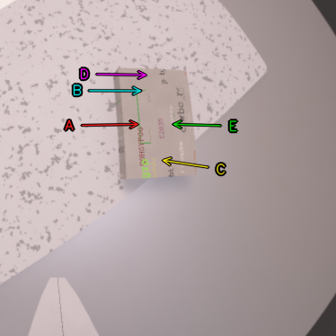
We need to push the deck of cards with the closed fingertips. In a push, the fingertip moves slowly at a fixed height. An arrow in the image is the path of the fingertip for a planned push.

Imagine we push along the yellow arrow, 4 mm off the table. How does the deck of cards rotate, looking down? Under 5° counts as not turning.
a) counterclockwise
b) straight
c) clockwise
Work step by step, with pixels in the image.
The push goes from (207, 167) to (163, 160).
In the image, it goes mostly left.
The center of mass is at (155, 123).
The push's line passes below the center of mass.
Pushing left, below the center of mass, turns it clockwise.
Answer: c
